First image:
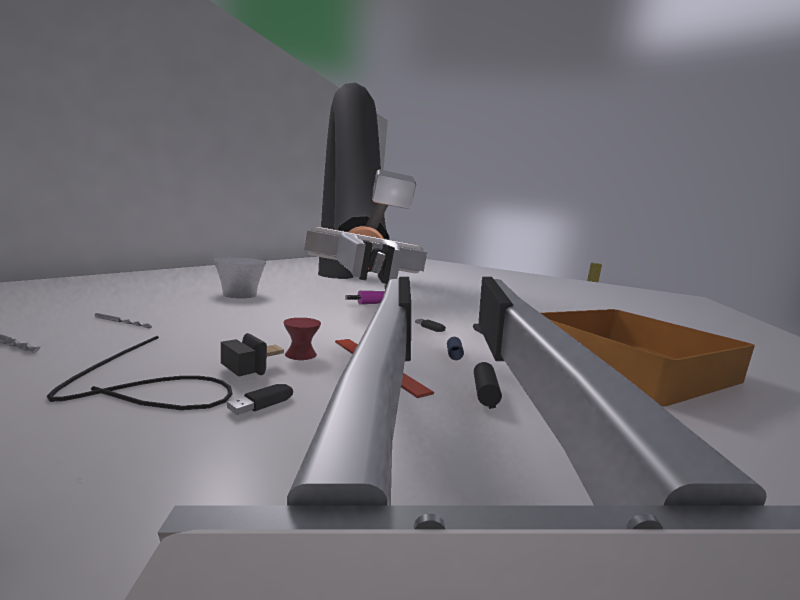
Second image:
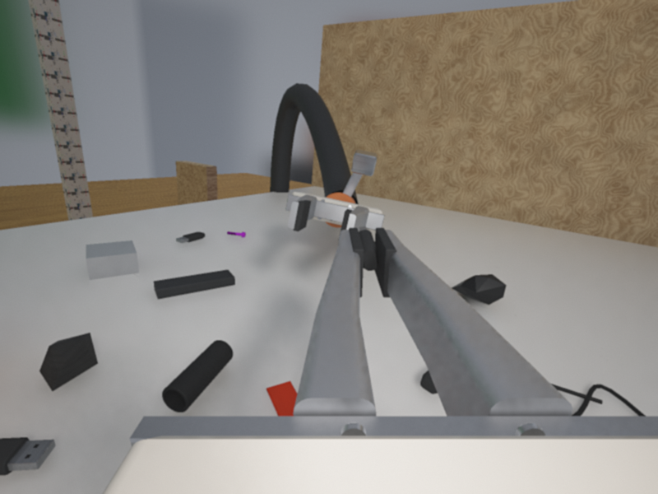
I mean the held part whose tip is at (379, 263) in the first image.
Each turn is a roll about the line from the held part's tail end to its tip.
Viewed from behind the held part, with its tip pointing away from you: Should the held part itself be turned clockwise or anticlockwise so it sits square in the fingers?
Clockwise
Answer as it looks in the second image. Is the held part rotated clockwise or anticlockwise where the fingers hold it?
Anticlockwise
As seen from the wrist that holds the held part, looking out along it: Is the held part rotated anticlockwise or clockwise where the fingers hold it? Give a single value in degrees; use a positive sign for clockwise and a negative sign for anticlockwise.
-10
